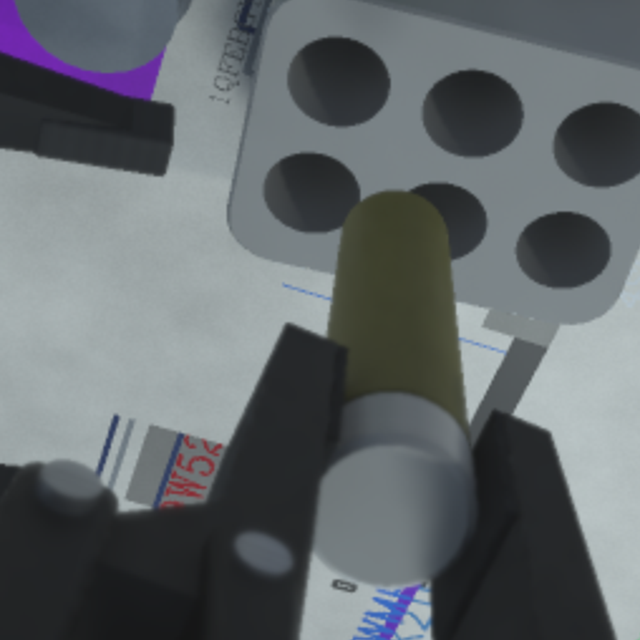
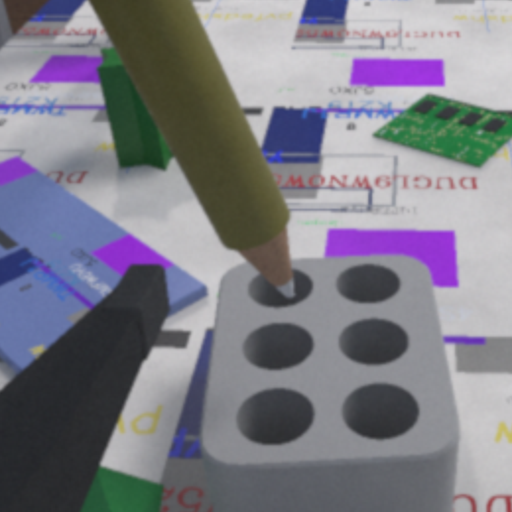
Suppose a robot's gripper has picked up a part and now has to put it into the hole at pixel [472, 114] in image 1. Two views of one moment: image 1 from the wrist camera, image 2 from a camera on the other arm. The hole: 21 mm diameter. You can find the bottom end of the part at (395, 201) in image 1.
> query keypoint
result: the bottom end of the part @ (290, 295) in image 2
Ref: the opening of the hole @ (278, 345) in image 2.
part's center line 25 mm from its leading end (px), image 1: (394, 244)
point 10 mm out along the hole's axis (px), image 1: (471, 139)
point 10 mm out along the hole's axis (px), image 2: (275, 319)
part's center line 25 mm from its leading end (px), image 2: (252, 220)
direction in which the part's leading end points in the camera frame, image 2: [0.31, 0.72, 0.62]
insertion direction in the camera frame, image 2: [0.01, 0.78, 0.63]
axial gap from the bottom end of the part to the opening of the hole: 29 mm
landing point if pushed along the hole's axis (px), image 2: (297, 375)
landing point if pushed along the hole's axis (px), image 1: (404, 123)
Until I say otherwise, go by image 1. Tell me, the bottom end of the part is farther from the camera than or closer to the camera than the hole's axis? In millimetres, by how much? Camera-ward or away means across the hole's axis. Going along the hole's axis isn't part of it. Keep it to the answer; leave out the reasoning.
3 mm farther
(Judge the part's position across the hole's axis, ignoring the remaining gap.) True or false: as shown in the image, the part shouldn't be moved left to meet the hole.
True
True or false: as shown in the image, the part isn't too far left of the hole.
False
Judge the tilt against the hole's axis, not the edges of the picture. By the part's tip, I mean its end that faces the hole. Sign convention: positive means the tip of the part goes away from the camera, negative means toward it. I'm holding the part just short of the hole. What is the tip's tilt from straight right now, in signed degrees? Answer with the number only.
17.4
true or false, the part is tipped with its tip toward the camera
false
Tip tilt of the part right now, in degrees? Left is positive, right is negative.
+2.5°
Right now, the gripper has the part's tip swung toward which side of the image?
Left
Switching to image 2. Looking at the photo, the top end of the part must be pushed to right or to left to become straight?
right
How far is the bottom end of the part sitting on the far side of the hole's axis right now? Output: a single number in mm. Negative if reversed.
-14
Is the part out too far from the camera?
No
